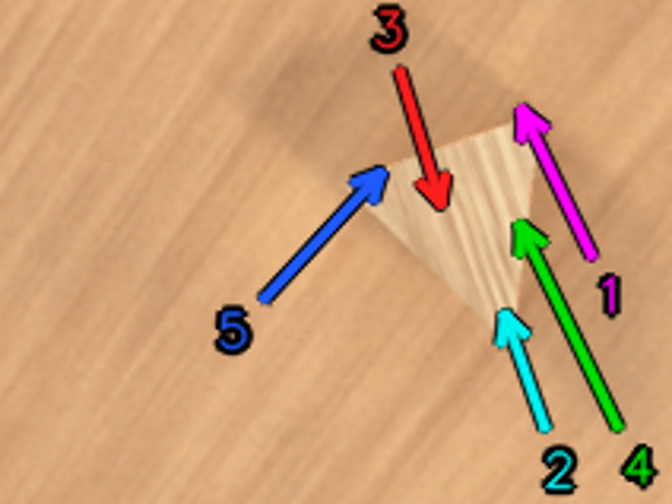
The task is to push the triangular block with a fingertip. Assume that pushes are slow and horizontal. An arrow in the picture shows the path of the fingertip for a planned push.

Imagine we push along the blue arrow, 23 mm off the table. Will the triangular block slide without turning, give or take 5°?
No
